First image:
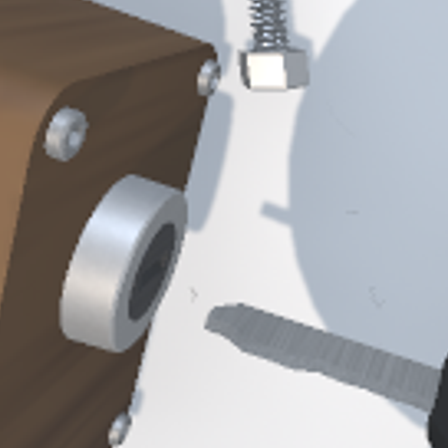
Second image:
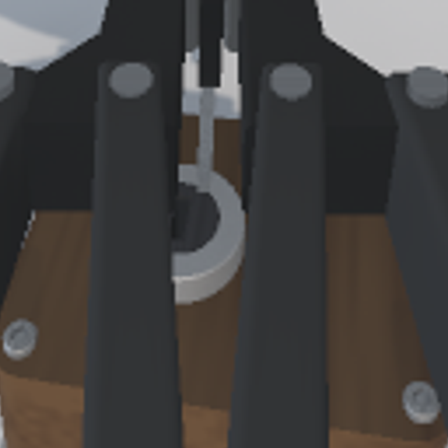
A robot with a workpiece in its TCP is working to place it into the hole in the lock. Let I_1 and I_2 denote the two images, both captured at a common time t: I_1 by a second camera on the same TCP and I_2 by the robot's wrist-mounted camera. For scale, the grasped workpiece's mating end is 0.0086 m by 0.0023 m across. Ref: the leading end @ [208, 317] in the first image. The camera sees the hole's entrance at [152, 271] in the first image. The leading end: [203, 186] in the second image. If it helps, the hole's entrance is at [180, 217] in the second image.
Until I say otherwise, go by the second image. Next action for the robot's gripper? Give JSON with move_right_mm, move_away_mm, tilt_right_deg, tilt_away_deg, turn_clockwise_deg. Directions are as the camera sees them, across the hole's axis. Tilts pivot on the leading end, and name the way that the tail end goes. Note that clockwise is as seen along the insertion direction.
{"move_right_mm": -4.3, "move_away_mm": 0.7, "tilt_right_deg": -1, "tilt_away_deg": 0, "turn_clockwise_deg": 8}
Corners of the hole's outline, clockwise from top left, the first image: [141, 273], [167, 252], [162, 269], [137, 291]
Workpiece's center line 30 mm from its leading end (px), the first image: [410, 383]
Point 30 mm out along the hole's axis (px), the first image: [362, 337]
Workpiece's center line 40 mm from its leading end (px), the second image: [210, 13]
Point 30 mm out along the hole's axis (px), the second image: [179, 97]
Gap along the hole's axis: 8.8 mm
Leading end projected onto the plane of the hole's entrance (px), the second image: [203, 220]
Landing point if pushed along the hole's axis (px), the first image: [146, 298]
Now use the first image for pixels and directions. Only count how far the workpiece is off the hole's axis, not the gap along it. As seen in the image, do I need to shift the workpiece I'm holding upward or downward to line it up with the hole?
upward
